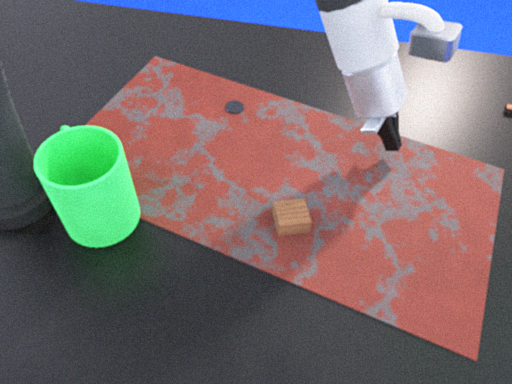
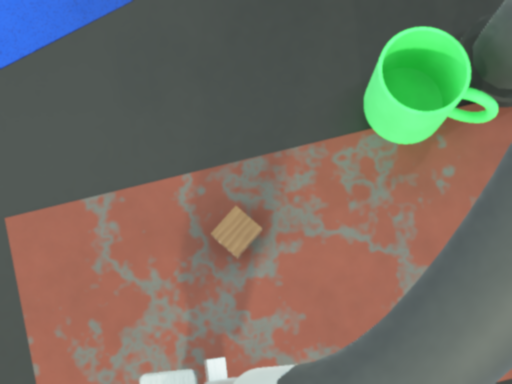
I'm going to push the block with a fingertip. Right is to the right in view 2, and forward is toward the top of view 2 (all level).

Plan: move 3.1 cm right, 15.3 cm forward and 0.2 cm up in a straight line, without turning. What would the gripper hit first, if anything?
The block
